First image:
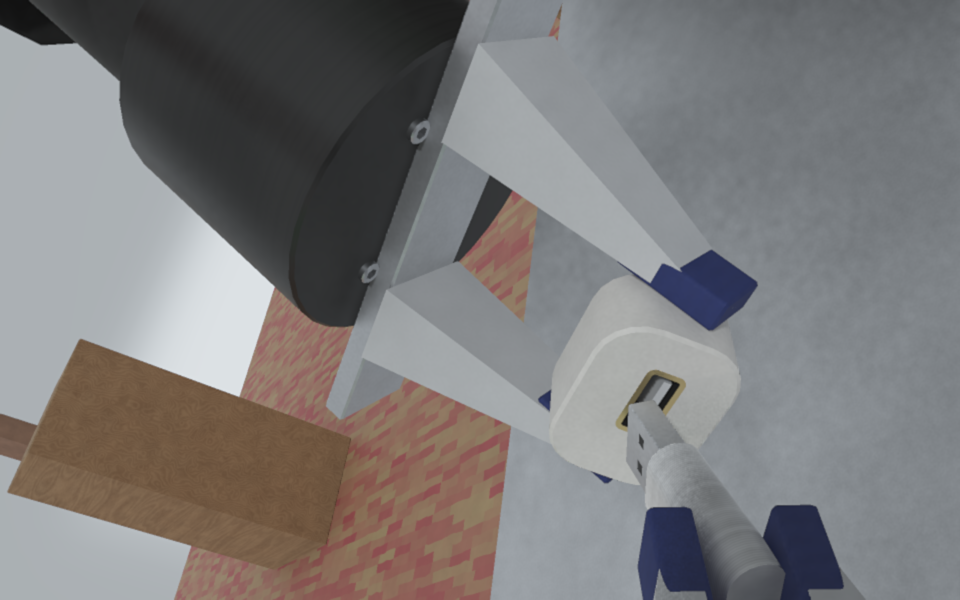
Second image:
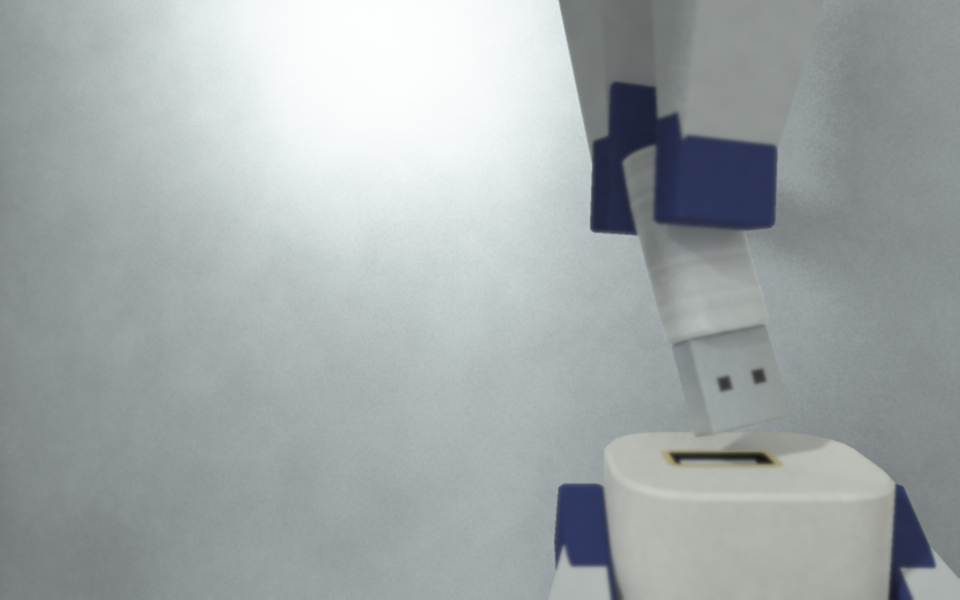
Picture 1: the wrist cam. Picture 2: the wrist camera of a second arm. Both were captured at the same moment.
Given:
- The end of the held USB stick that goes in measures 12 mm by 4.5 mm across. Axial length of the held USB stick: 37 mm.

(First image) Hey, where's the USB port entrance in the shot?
(649, 404)

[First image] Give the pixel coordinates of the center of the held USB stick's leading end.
(639, 430)

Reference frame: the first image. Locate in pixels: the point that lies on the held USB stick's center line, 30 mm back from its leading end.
(727, 563)

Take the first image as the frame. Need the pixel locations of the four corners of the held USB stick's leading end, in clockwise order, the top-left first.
(628, 403), (654, 398), (650, 456), (625, 461)

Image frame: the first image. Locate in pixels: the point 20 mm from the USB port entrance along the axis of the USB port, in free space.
(656, 493)

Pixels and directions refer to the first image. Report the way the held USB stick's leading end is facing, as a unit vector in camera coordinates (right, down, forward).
[-0.24, -0.46, 0.85]

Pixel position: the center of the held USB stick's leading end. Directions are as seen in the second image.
(743, 426)

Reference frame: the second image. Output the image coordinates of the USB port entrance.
(720, 458)

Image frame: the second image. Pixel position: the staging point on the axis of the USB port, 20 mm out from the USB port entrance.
(725, 304)

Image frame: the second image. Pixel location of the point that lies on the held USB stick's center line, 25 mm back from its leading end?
(692, 238)

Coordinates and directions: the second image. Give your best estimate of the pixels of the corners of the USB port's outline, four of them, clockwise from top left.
(667, 452), (763, 452), (776, 464), (675, 464)

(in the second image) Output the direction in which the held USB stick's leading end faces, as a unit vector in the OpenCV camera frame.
[0.21, 0.96, -0.16]

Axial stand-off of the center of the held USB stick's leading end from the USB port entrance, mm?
4.5 mm

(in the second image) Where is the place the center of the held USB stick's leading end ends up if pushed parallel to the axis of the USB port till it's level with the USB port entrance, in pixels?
(741, 460)

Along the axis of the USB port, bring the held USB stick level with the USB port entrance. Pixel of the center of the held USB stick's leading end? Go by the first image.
(638, 412)

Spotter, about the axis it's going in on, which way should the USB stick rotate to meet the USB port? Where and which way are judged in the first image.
Clockwise

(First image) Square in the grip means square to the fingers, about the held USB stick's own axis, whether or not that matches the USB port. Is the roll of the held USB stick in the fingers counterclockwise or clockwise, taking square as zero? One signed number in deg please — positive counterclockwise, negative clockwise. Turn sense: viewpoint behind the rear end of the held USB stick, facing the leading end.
1

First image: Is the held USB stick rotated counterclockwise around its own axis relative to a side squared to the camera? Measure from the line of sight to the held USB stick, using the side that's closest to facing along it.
no

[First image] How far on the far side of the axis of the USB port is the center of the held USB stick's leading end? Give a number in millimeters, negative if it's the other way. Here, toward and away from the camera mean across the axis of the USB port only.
1.7

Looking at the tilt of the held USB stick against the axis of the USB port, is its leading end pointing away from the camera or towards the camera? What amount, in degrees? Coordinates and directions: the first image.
away, 3°

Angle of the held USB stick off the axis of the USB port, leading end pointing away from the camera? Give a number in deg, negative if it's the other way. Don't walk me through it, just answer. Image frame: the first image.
3

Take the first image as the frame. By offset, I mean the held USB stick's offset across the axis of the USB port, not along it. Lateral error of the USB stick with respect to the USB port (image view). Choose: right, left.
Left

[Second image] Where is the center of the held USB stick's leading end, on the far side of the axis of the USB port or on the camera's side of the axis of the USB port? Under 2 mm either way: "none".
none
